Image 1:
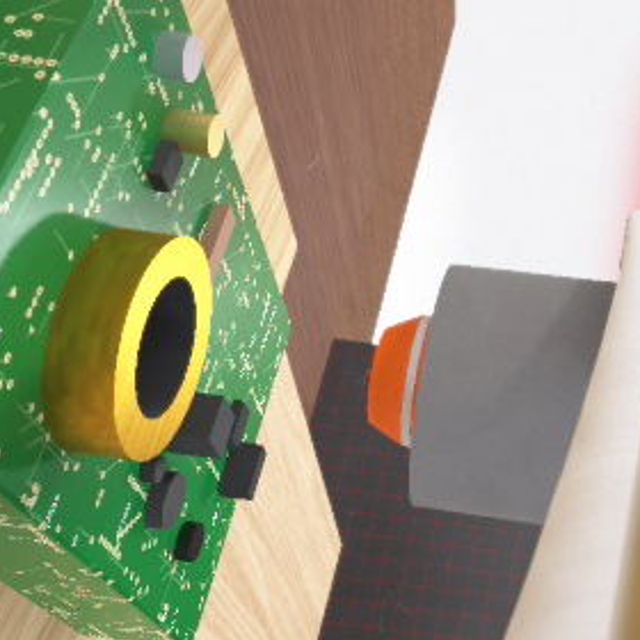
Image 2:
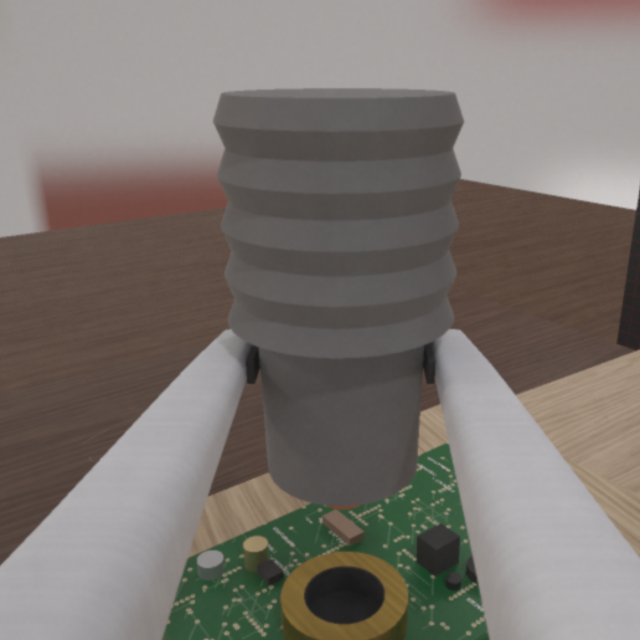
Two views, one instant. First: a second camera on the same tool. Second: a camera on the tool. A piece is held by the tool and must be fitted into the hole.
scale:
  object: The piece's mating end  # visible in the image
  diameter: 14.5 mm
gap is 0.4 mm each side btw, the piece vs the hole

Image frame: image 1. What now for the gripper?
It's lined up and straight, so slide it straight in.
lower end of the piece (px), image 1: (379, 374)
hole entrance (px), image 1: (167, 347)
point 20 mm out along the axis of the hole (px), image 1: (346, 370)
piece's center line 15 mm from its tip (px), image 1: (512, 392)
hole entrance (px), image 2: (344, 593)
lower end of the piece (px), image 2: (343, 491)
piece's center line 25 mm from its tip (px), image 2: (342, 366)
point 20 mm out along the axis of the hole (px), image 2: (343, 507)
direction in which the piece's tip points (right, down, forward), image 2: [0.00, 0.93, 0.37]
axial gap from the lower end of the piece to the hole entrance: 23.6 mm
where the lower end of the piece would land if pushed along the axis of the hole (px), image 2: (344, 593)
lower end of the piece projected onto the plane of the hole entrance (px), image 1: (167, 347)
